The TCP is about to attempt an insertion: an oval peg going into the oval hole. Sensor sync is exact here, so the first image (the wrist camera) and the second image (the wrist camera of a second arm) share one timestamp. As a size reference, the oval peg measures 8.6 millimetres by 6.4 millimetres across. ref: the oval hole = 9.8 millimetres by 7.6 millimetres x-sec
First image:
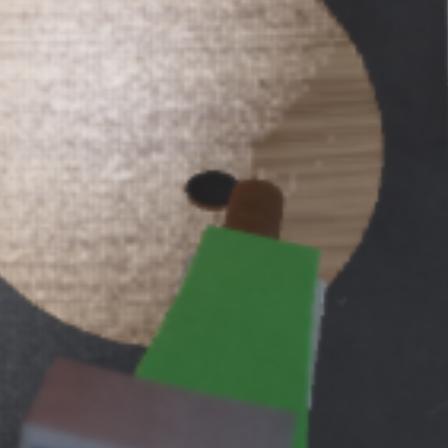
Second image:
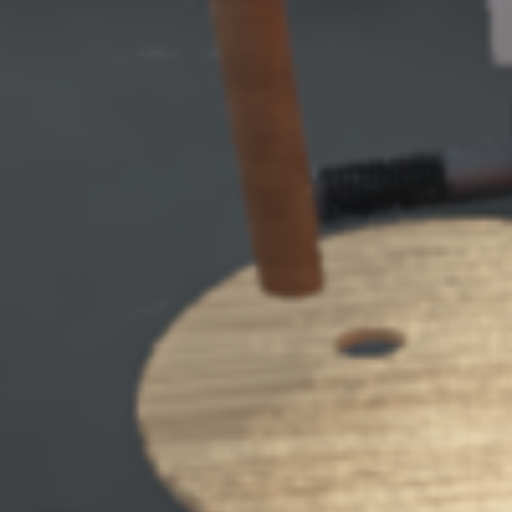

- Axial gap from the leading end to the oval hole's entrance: 11.7 mm
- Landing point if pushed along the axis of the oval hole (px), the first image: (263, 174)
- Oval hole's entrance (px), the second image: (370, 342)
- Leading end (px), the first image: (258, 197)
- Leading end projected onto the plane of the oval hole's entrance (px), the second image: (302, 358)
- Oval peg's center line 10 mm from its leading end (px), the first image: (254, 216)
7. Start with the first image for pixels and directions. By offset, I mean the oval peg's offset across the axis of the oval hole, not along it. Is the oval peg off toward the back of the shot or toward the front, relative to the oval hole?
Toward the front
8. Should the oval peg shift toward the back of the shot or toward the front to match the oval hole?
Toward the back
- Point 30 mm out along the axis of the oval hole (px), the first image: (191, 255)
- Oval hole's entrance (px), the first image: (213, 190)
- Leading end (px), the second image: (292, 284)
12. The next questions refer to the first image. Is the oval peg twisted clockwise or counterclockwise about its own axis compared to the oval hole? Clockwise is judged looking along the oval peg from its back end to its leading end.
Clockwise
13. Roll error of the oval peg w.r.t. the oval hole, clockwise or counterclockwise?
Clockwise
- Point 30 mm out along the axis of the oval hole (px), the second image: (349, 147)
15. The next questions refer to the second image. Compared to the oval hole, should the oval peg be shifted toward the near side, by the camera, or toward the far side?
Toward the far side, 2.2 mm.
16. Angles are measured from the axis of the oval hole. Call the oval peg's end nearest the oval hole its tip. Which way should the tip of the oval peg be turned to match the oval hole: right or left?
Left
